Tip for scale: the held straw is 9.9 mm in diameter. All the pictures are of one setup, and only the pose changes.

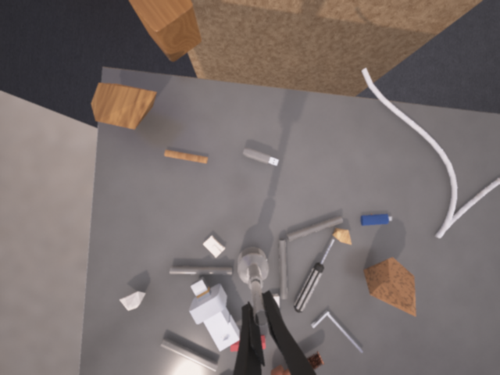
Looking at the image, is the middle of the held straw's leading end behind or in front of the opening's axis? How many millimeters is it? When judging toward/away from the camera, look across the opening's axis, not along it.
In front, 2 mm
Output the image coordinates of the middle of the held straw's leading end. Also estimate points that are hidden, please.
(255, 286)

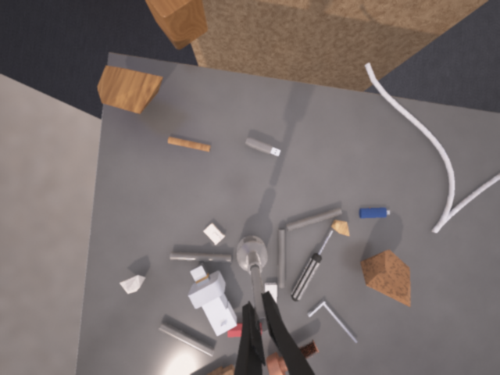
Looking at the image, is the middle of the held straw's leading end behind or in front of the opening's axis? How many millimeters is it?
In front, 2 mm
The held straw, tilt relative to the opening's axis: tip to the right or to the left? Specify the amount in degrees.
Right, 0.8°
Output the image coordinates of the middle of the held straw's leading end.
(255, 271)

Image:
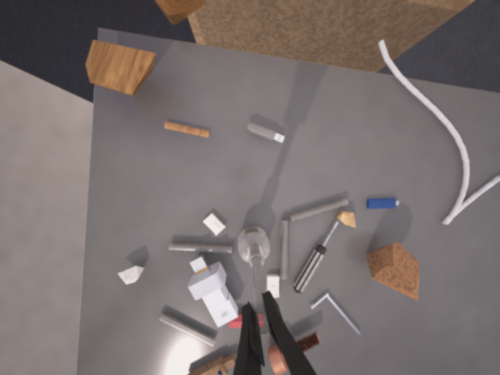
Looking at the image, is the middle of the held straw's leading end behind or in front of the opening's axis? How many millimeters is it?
0 mm
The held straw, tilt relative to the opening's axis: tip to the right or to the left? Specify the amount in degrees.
Right, 2.1°
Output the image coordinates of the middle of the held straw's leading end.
(256, 261)

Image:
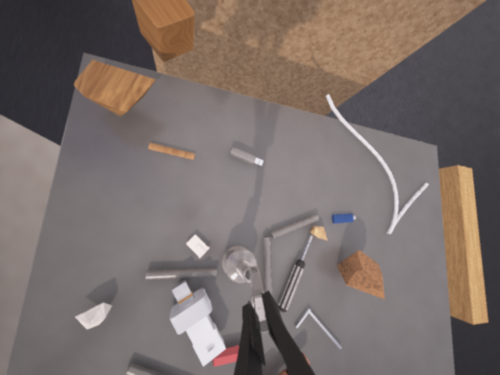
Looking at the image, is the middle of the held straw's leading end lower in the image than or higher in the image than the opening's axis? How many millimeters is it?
Higher, 5 mm
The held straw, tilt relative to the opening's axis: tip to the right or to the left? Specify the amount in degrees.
Right, 13.2°
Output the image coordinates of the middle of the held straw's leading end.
(254, 270)

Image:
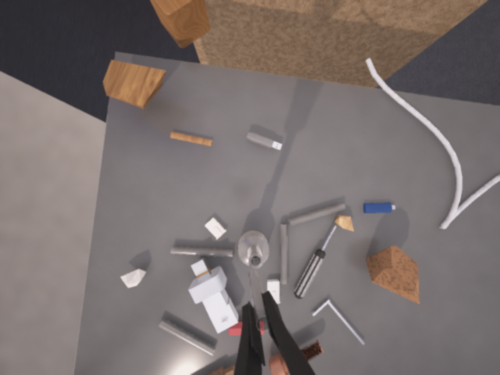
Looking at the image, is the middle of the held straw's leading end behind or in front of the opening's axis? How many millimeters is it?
Behind, 11 mm
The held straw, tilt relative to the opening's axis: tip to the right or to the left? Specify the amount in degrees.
Left, 2.8°
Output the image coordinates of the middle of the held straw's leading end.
(252, 274)
